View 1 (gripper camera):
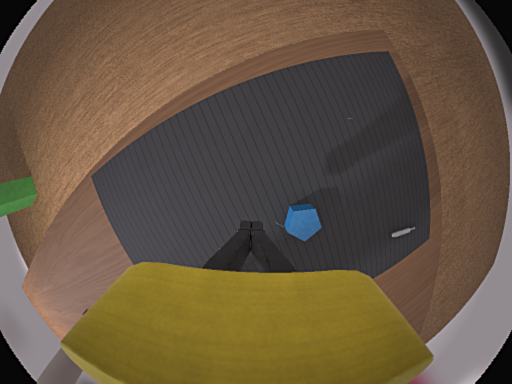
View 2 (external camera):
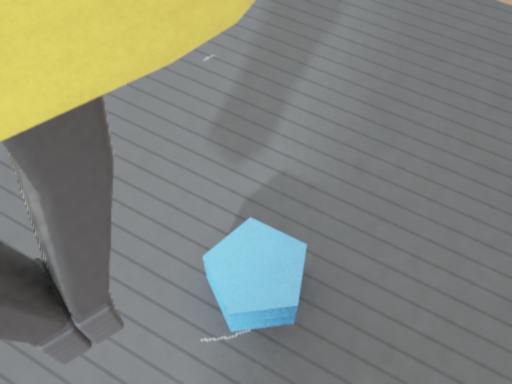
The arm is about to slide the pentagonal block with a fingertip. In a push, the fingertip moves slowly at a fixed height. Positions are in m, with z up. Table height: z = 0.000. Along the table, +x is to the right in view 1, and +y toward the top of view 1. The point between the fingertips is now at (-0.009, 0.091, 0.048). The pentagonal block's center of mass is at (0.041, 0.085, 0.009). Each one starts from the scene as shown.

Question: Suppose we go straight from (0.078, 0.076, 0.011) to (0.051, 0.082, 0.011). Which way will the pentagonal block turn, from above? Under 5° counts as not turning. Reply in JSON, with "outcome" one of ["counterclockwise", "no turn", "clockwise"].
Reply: {"outcome": "no turn"}

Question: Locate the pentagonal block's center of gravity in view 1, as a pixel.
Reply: (302, 221)

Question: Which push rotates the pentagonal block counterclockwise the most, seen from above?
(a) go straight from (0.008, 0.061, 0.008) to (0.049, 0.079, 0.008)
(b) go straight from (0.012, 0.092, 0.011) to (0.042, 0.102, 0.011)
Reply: (a)

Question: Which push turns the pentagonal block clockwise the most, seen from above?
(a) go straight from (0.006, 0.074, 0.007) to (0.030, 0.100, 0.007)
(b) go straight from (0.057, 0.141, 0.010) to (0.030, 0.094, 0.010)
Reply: (a)
